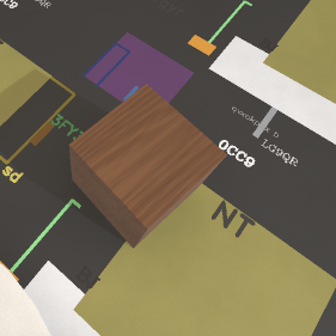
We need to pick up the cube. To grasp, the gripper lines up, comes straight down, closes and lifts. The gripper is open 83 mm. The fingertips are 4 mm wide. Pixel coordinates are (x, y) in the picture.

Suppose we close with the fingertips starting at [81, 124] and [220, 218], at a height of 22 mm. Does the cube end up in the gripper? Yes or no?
Yes
